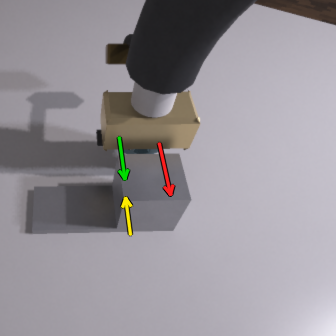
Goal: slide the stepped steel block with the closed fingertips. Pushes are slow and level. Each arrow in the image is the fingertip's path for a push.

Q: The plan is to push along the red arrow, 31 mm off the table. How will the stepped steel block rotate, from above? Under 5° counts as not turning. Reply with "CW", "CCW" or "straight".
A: CW
